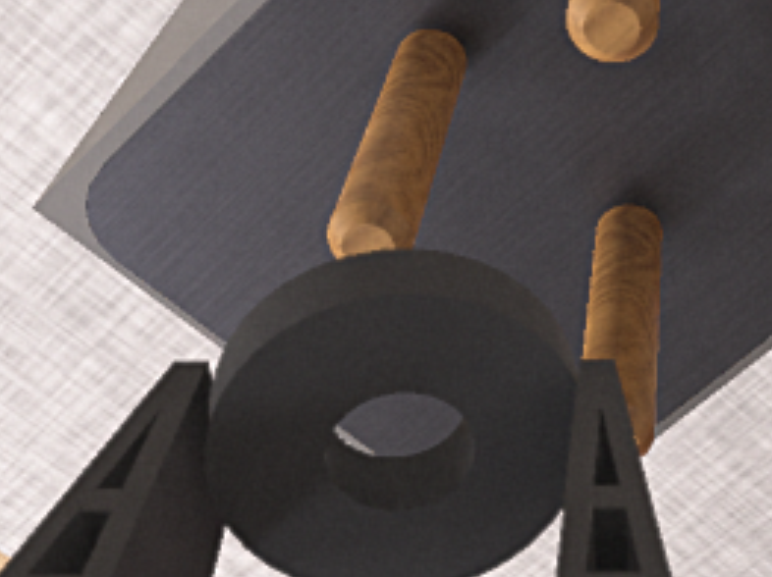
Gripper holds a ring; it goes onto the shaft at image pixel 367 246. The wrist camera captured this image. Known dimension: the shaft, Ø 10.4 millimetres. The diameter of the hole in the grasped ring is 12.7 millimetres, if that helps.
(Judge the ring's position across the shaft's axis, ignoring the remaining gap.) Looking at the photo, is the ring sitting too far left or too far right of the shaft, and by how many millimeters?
Too far right, 7.6 mm

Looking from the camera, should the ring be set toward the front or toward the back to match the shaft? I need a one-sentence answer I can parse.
It should be set toward the back.

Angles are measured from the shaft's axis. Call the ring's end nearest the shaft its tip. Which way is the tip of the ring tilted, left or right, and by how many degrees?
Left, 10.8 degrees

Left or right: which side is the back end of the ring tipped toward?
Right

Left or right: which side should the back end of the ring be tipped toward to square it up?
Left

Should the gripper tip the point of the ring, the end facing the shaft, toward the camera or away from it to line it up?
Toward the camera
